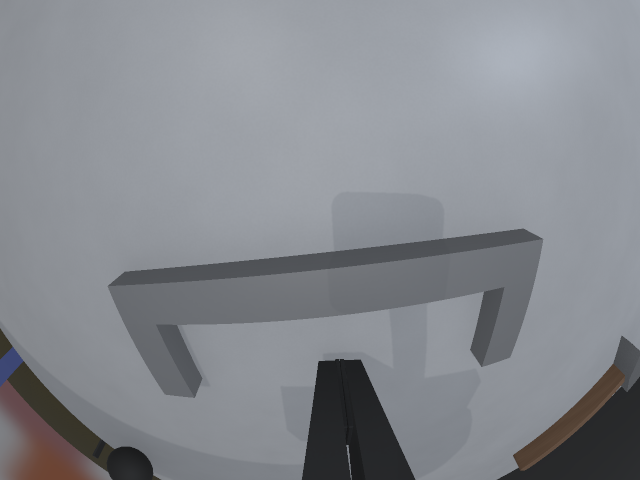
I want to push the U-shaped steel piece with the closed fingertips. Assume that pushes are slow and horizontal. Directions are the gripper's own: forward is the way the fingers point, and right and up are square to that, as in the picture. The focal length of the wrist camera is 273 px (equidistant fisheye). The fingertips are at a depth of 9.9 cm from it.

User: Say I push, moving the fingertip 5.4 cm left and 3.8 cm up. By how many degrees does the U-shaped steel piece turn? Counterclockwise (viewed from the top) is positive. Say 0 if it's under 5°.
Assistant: -10

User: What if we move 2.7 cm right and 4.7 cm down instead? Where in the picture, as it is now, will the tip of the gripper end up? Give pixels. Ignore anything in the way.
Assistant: [385, 424]

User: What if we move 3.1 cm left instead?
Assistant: [259, 369]

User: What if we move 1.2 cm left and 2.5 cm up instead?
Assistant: [307, 320]

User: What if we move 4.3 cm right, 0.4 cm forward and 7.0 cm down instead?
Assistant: [404, 434]
